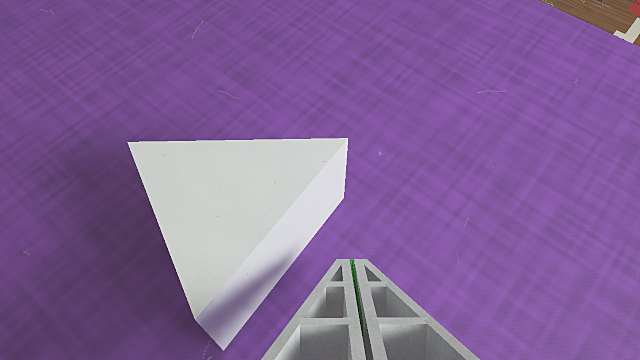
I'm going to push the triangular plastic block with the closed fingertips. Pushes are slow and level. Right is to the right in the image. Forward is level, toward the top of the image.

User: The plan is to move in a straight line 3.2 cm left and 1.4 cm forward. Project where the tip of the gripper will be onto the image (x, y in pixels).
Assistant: (263, 233)

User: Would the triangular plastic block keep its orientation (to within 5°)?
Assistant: Yes
